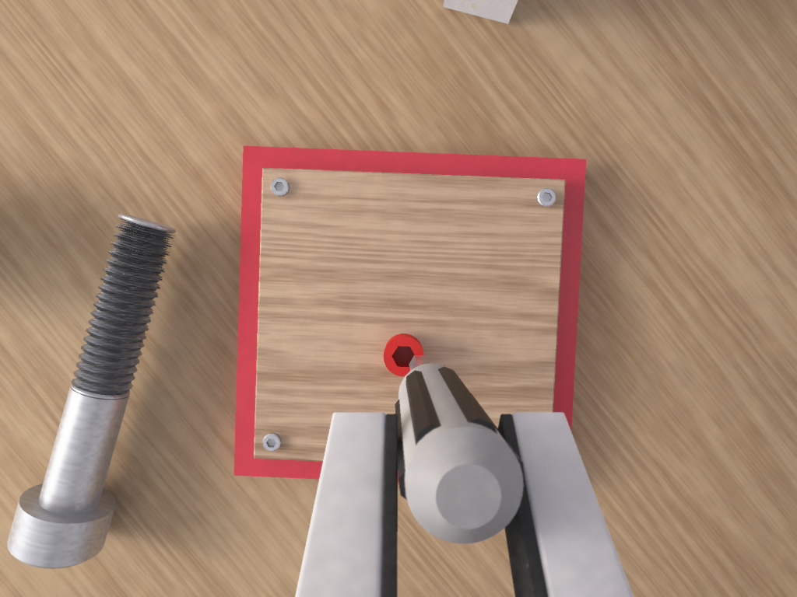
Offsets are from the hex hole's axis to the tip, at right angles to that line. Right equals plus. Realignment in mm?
-4.2 mm
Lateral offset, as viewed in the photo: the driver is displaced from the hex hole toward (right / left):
Right
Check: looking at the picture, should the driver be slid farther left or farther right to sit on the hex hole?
Farther left
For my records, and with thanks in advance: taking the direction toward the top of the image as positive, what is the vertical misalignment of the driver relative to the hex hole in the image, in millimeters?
-1.7 mm
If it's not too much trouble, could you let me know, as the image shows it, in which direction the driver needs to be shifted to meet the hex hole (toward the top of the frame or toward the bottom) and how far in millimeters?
Toward the top of the frame, 1.7 mm
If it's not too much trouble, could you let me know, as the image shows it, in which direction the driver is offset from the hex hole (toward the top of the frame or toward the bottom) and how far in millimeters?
Toward the bottom of the frame, 1.7 mm
